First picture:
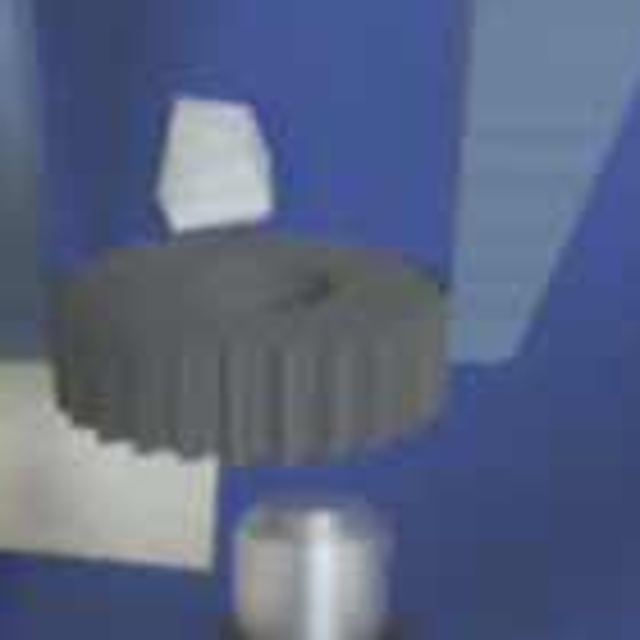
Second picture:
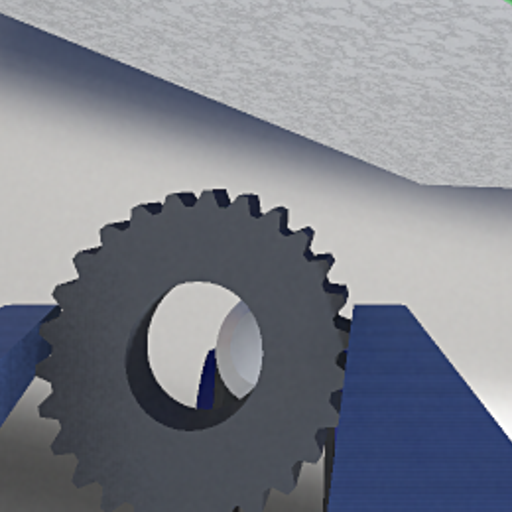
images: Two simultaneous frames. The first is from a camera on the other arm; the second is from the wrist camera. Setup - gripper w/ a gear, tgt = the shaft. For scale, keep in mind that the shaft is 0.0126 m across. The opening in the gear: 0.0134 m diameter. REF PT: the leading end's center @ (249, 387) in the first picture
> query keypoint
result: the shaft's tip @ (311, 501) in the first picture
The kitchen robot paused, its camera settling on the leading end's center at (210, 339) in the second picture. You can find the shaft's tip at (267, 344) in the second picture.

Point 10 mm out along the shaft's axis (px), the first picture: (312, 378)
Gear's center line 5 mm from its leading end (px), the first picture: (248, 327)
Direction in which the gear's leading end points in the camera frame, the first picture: [-0.01, 0.85, 0.53]
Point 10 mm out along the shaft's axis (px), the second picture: (256, 336)
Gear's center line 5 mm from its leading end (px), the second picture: (201, 348)
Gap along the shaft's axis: 9 mm
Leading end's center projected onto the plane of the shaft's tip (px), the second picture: (224, 347)
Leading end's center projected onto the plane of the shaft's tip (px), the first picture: (249, 502)
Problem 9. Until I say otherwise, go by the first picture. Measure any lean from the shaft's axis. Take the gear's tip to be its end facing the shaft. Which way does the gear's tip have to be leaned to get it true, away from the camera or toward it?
Toward
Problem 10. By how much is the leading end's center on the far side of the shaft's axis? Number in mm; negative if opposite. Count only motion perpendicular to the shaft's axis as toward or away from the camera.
0
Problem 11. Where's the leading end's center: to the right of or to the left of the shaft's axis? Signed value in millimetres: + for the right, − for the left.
-5
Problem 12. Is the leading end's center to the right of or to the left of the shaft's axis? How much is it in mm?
5 mm left
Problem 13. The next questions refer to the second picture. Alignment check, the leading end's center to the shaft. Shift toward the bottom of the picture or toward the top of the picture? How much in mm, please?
0 mm
